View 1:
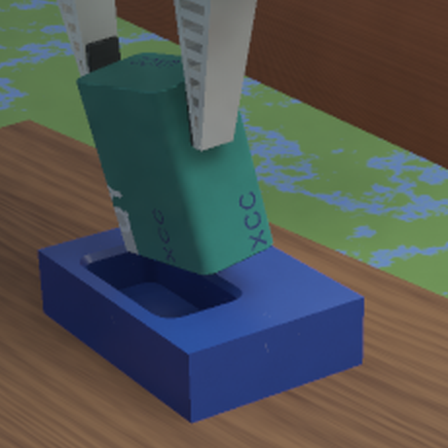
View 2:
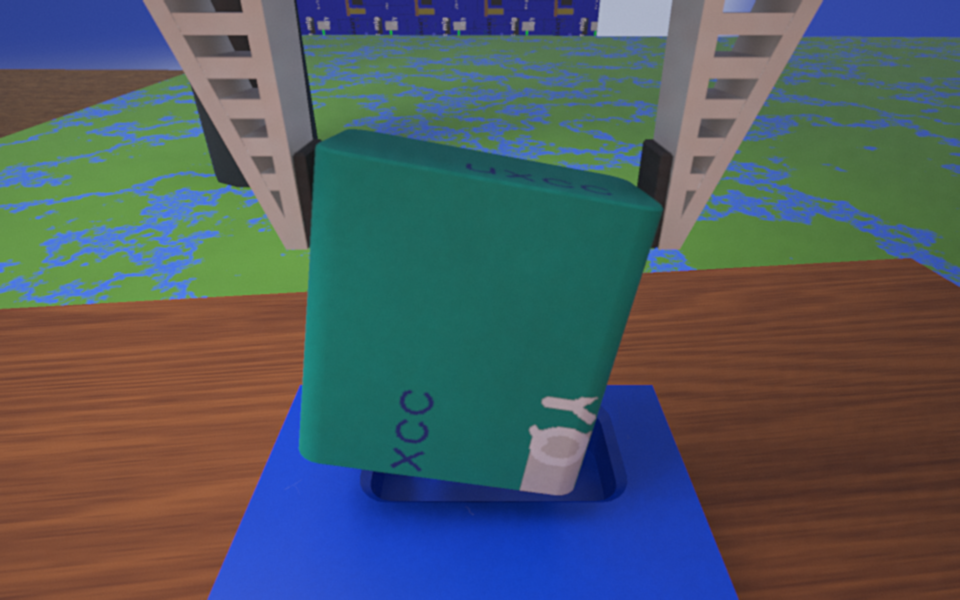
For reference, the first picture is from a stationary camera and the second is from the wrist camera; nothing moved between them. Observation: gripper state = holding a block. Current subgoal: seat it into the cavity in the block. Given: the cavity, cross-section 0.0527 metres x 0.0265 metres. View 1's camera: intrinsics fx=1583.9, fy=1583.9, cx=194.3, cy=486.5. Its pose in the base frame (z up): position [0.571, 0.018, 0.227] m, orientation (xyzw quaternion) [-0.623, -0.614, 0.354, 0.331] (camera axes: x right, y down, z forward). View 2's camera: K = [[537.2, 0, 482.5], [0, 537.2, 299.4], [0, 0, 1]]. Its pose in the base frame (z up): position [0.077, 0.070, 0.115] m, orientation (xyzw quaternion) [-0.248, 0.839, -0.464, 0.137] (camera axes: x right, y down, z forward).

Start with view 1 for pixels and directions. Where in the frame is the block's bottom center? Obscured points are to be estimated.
x=198, y=246
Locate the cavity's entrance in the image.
x=158, y=276
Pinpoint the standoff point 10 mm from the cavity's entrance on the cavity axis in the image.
x=157, y=246
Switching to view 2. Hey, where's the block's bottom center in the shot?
x=442, y=436
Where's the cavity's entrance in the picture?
x=492, y=445
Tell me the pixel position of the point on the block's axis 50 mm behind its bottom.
x=487, y=193
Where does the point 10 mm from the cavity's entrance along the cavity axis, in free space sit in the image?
x=493, y=412
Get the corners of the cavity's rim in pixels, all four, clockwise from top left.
x=385, y=404, x=598, y=404, x=622, y=494, x=365, y=494
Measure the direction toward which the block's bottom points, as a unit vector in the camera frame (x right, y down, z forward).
[-0.18, 0.90, 0.39]
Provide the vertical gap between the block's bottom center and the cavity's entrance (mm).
11.4 mm
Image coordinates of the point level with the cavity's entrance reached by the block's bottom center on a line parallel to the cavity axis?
x=444, y=474
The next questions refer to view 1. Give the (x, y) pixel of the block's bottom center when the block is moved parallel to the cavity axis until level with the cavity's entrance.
x=199, y=281
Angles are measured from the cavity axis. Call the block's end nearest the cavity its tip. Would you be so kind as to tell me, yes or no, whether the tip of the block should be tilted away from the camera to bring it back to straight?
Yes
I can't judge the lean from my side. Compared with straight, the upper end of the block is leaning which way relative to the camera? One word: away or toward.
away
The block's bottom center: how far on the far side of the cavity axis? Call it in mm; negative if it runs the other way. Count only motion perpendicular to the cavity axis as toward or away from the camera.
-4.8
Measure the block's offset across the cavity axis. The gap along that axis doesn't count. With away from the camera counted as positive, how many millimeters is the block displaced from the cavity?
-4.8 mm
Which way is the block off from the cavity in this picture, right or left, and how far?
Right, 12.3 mm
